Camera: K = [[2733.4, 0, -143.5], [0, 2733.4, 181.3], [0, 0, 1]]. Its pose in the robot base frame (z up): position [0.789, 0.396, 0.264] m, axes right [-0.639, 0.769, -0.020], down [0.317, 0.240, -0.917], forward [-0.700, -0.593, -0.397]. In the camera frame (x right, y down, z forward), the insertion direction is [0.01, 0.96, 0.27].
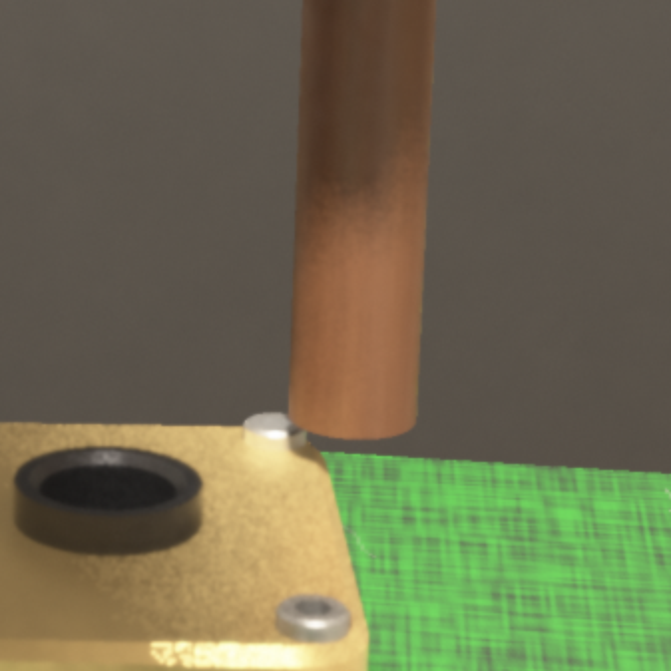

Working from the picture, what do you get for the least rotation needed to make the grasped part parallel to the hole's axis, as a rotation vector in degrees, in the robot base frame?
[0, 0, 0]
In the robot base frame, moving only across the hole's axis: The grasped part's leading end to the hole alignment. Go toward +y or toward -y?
-y
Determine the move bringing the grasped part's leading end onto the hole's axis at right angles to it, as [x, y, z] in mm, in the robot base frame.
[31.2, -10.6, 2.6]
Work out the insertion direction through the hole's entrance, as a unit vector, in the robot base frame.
[0.11, 0.08, -0.99]
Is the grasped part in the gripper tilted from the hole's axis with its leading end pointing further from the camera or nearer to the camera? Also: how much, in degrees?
0 deg
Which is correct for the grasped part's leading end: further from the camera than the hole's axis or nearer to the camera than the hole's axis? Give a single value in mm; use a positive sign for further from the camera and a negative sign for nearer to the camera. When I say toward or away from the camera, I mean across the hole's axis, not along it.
21
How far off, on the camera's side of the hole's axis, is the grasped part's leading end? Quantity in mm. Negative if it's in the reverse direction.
-21
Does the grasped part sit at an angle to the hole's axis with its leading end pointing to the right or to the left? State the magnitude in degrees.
0 deg
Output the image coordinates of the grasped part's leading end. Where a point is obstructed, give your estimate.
[351, 416]
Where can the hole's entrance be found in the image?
[107, 479]
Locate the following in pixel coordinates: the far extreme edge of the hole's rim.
[111, 454]
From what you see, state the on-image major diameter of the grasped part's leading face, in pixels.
128
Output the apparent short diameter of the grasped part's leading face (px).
44
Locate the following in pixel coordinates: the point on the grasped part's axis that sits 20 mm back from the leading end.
[359, 241]
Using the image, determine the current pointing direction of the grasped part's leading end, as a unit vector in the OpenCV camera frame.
[0.01, 0.96, 0.27]
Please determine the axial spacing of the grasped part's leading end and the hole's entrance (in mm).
0
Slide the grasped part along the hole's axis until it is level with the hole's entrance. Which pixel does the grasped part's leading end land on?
[351, 418]
